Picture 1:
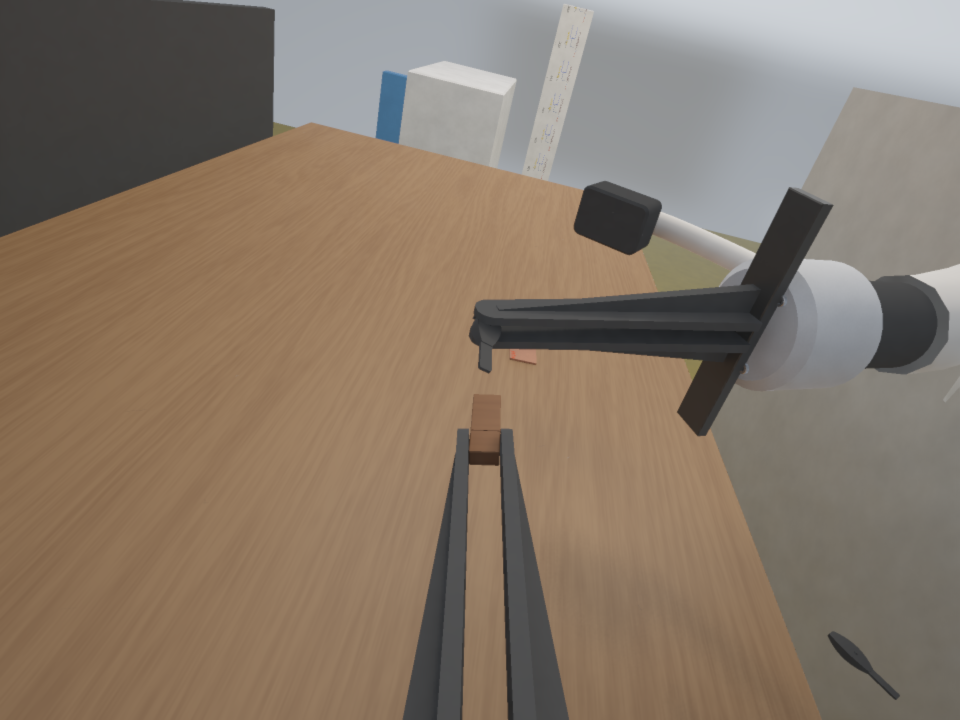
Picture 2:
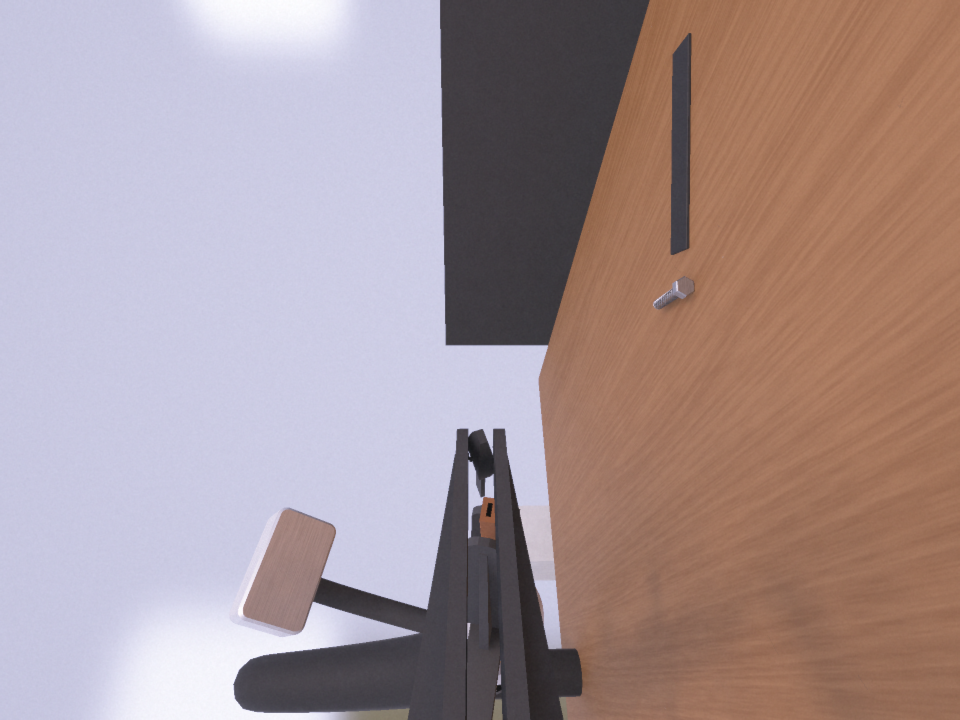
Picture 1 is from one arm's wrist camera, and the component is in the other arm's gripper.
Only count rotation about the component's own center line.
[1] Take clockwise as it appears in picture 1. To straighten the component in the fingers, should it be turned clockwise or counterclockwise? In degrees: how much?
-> counterclockwise, 18 deg

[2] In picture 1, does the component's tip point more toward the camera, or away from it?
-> toward

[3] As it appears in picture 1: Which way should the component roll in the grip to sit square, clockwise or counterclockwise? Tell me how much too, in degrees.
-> counterclockwise, 18 deg
